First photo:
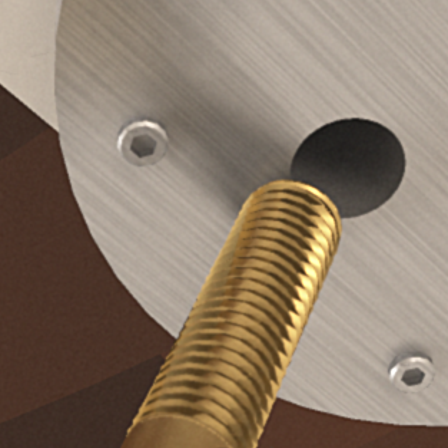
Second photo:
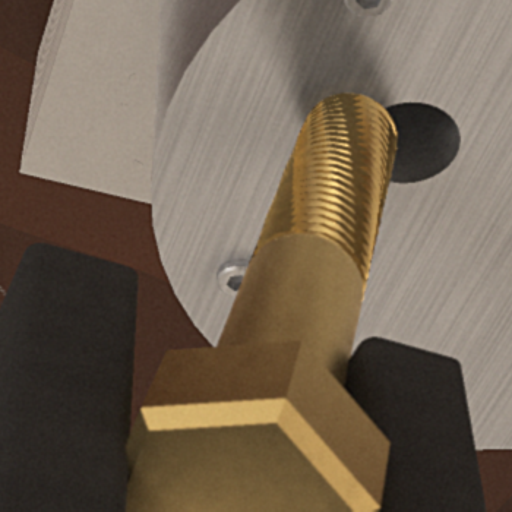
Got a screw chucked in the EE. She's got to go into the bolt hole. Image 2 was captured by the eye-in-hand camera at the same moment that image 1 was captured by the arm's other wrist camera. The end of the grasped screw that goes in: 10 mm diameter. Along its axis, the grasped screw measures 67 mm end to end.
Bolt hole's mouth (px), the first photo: (347, 169)
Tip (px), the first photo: (293, 221)
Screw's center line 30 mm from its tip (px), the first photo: (201, 420)
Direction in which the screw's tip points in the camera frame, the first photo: [0.35, -0.61, 0.71]
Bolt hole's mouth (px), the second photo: (407, 143)
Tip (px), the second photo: (349, 136)
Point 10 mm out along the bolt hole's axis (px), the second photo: (418, 207)
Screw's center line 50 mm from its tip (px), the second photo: (275, 380)
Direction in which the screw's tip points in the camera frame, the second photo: [0.18, -0.34, 0.92]
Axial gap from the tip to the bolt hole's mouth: 2 mm
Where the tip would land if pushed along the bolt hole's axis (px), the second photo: (348, 125)
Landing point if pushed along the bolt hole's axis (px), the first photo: (291, 211)

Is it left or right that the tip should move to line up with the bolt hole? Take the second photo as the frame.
Right

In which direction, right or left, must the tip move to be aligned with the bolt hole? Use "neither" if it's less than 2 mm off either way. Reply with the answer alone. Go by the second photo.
Right

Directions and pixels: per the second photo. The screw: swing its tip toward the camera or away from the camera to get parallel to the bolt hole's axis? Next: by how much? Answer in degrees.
Toward, 20°

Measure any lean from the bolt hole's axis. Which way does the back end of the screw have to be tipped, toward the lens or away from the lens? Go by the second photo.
Away from the lens

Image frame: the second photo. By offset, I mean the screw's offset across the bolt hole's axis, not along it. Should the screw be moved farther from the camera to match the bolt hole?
Yes

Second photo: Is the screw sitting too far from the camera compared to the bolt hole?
No

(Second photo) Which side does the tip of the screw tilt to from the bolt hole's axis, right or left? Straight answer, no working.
Right

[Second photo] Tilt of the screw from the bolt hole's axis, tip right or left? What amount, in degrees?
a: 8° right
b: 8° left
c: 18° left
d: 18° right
a

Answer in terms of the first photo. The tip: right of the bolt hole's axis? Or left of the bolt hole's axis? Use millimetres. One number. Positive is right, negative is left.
-6

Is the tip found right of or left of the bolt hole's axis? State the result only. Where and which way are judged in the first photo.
Left

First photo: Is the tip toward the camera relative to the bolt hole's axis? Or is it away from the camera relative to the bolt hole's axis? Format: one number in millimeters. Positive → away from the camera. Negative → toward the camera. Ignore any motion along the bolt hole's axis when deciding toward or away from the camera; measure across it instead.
3
